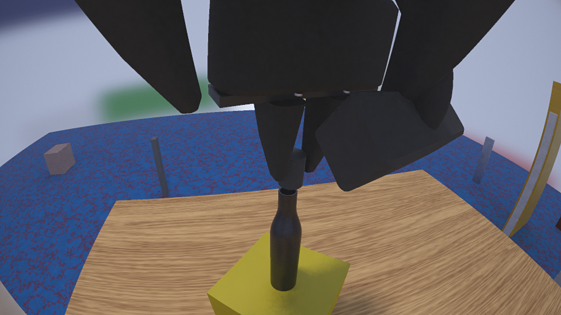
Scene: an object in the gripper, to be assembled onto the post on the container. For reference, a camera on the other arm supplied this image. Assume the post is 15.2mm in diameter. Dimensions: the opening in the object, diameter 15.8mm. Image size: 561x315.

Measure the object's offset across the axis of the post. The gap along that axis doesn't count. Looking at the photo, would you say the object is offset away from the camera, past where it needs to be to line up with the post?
No
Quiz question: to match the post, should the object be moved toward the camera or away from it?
Away from it
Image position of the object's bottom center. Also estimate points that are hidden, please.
(290, 183)
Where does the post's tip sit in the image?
(287, 190)
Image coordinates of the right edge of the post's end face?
(297, 191)
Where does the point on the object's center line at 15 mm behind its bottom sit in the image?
(291, 165)
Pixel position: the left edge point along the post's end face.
(278, 190)
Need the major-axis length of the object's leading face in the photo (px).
25
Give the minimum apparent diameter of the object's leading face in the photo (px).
13
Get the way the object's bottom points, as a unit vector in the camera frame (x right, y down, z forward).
[-0.06, 0.89, 0.45]
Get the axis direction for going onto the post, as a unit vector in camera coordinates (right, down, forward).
[-0.02, 0.91, 0.42]
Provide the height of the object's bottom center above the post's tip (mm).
10.5
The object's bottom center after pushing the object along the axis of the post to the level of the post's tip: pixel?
(289, 194)
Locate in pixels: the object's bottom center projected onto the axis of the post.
(288, 179)
